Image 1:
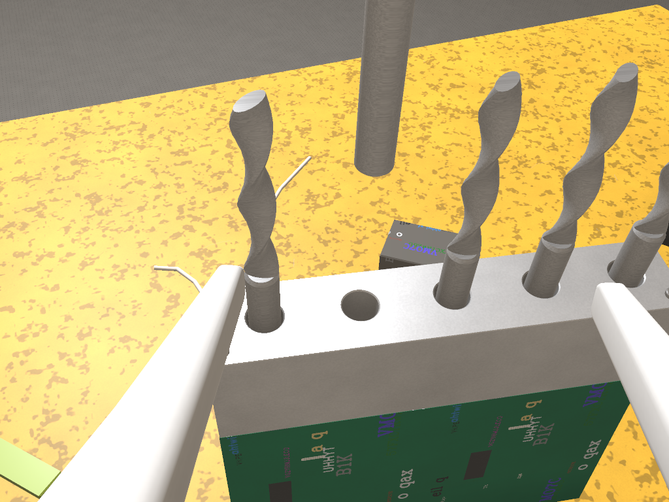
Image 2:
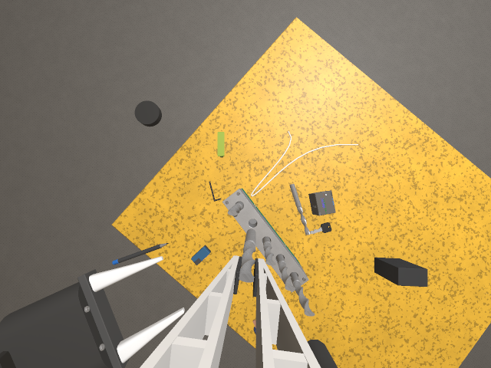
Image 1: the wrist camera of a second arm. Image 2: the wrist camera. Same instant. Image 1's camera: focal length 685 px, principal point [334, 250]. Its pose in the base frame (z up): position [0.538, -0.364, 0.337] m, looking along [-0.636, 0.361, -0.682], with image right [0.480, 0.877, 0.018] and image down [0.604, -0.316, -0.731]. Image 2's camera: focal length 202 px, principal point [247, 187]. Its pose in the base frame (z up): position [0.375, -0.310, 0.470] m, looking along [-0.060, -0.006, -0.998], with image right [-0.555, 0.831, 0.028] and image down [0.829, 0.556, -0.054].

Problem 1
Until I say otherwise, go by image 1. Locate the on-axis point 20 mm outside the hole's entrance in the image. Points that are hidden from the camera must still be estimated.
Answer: [364, 268]
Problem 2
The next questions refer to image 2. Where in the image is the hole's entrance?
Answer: [252, 223]
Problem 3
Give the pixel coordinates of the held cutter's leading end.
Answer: [251, 233]
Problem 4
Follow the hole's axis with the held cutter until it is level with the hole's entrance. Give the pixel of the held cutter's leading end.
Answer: [252, 223]
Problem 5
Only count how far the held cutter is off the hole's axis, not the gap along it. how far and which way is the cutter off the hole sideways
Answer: 1.0 mm left
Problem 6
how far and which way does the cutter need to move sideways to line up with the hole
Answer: 1.0 mm right
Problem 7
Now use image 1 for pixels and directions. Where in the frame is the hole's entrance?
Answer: [360, 305]
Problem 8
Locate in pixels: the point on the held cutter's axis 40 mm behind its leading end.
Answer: [386, 40]
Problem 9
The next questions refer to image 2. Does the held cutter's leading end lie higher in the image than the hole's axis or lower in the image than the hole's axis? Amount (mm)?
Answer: Lower, 0.2 mm
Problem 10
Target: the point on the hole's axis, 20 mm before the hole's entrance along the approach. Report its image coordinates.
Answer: [252, 225]
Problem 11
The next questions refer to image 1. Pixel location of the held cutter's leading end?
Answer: [373, 166]
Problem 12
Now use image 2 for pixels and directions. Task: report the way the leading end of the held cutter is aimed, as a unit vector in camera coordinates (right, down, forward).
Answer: [0.04, 0.00, 1.00]
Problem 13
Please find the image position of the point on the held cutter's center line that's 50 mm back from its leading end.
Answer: [250, 244]
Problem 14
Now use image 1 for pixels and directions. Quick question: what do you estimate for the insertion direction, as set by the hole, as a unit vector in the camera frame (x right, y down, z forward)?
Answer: [-0.03, 0.67, 0.74]
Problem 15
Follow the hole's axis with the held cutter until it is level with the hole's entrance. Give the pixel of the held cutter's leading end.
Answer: [359, 307]
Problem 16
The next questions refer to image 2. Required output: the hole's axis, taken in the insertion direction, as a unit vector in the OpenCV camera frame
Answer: [0.04, 0.00, 1.00]
